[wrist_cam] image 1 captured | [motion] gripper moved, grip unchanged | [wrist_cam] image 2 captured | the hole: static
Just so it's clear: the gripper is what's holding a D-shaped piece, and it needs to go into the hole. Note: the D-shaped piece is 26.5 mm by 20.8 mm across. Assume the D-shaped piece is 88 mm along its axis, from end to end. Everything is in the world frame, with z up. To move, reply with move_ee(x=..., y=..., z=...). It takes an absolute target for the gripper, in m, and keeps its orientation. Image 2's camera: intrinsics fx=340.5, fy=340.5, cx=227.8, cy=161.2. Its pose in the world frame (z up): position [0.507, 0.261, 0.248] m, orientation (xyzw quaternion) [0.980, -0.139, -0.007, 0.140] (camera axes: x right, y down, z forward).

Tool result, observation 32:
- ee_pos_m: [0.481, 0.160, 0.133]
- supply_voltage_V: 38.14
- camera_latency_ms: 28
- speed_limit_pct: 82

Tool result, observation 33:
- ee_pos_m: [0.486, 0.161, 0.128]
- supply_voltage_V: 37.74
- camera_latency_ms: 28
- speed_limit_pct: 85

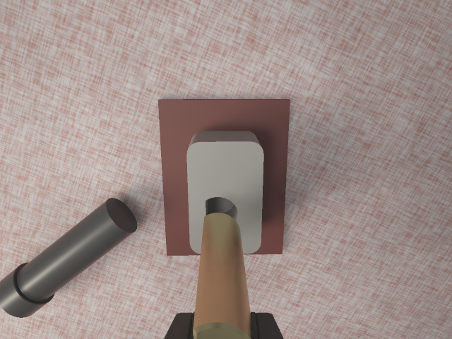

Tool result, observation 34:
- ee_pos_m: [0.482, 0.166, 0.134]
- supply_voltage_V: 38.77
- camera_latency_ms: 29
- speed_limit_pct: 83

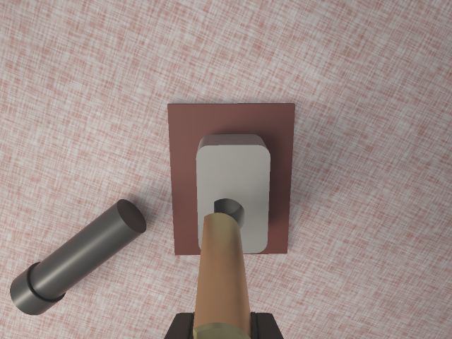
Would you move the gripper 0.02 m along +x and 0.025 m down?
move_ee(x=0.502, y=0.166, z=0.109)
